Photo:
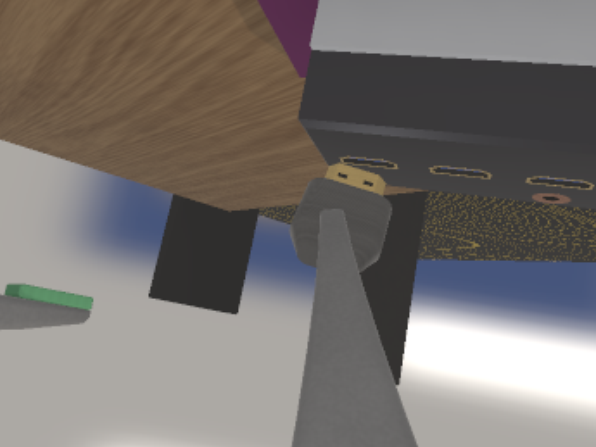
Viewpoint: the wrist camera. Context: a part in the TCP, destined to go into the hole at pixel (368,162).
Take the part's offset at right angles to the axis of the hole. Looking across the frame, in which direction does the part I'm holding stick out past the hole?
To the left.
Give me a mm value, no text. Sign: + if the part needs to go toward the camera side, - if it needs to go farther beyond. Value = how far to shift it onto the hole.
-26
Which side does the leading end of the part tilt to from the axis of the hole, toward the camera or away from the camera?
Away
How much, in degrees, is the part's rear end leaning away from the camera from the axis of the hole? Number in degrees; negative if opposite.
-34.1
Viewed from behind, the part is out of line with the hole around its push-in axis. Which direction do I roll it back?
Counterclockwise
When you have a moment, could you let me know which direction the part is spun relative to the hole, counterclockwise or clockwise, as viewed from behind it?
Clockwise
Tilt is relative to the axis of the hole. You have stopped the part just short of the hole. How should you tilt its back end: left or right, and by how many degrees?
Right, 5.7°
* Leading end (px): [357, 175]
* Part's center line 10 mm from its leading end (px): [347, 202]
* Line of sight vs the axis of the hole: 72.8°
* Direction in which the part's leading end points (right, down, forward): [0.26, -0.64, 0.72]
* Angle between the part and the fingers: 17.5°
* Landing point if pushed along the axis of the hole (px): [365, 129]
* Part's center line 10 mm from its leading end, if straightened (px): [350, 215]
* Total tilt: 34.5°
